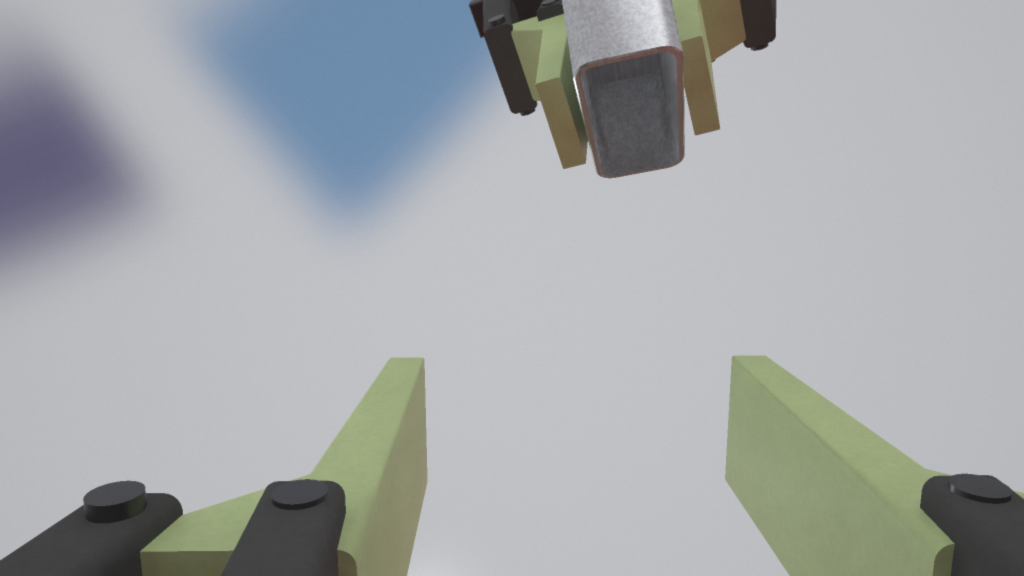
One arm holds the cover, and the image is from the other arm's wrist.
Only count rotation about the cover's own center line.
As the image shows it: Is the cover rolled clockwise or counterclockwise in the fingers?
clockwise
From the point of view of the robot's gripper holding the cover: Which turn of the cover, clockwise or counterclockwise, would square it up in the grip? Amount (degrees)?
clockwise, 7°
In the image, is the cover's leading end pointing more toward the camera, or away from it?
toward
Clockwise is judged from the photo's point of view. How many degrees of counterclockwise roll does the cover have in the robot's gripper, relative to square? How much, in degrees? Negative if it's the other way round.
-7
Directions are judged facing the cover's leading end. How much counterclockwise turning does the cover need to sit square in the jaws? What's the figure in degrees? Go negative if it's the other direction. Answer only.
7
